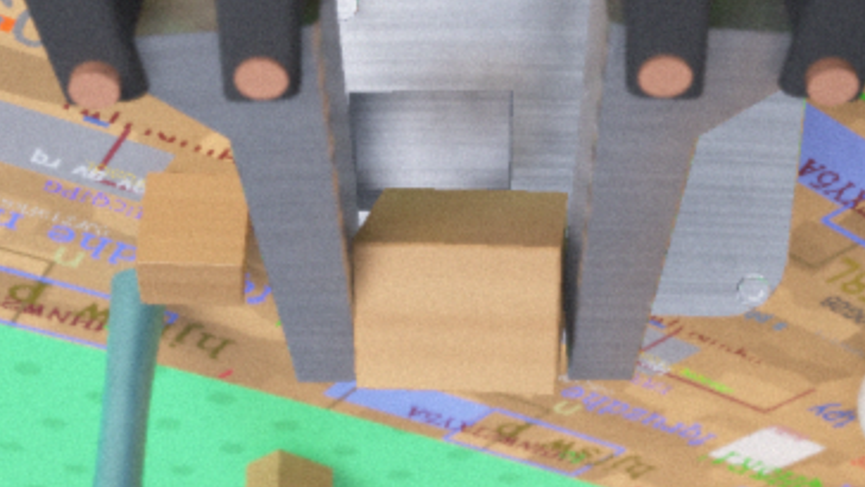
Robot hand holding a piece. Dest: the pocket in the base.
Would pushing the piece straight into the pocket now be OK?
Not yet. Swing the piece's tail end 6 degrees right, pivoting on its leading end. Move the piece 7 mm left and 5 mm toward the camera. Then slide it straight in.
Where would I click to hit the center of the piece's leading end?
(476, 254)
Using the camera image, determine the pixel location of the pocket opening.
(430, 151)
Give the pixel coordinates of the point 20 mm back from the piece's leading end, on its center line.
(458, 308)
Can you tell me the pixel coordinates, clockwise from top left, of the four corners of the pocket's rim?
(347, 91), (513, 90), (510, 210), (351, 211)
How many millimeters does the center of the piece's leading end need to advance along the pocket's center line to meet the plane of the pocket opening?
33 mm
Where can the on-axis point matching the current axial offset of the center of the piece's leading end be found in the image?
(424, 218)
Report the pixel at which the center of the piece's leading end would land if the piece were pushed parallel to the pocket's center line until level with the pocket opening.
(474, 181)
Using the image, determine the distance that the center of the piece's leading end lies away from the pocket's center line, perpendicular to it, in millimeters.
8 mm
